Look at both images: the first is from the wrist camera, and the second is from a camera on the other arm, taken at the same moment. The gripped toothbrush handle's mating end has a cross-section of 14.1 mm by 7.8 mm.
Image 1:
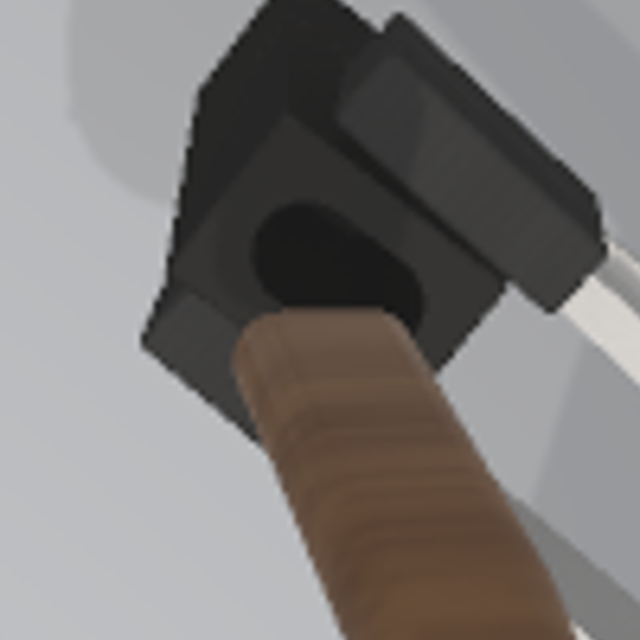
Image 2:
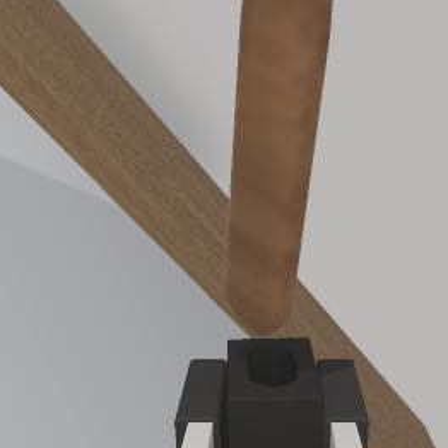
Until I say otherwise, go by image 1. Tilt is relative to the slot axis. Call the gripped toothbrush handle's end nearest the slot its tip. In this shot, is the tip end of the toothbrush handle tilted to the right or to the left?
It's tilted to the left.
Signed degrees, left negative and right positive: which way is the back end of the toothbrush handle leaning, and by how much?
+10°
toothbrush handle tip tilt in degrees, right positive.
-10
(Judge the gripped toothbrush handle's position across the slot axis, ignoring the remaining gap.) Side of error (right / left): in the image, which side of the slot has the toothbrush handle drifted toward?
Left
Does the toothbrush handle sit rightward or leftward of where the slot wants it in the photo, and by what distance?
Leftward, 2 mm
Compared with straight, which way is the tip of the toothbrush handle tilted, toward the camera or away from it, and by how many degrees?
Toward the camera, 2°
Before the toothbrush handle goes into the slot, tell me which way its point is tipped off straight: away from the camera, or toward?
Toward
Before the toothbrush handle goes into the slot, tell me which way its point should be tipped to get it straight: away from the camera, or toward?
Away
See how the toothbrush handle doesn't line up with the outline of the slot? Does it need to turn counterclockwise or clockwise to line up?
clockwise
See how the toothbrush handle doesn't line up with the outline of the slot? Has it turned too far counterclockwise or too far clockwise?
counterclockwise
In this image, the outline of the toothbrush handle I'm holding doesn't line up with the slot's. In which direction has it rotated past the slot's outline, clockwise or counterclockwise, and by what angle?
Counterclockwise, 37°.
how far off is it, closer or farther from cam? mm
farther, 2 mm
